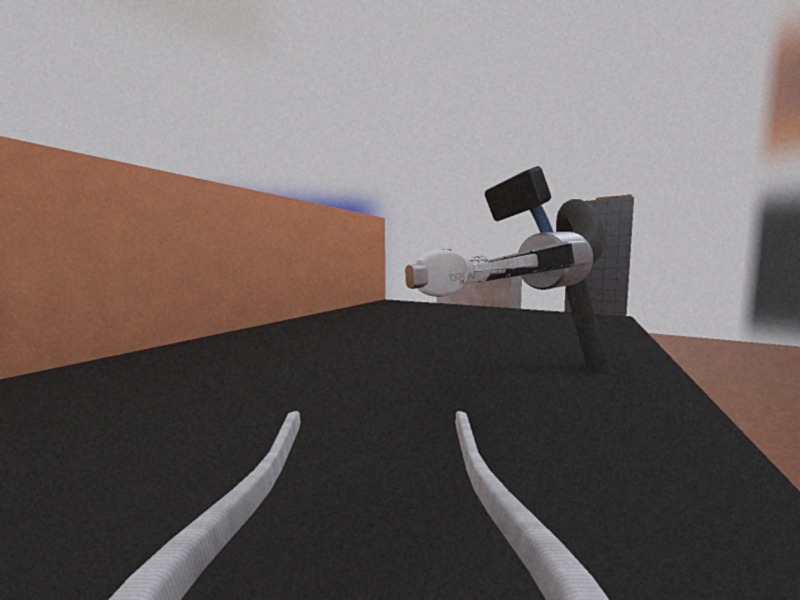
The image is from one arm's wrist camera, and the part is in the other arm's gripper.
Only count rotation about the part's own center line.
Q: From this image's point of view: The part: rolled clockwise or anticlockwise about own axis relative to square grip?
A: Clockwise

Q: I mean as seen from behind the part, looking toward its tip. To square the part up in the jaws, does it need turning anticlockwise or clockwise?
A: Clockwise

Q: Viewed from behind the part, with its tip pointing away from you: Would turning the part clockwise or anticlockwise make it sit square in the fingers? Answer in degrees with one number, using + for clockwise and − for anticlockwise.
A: 11
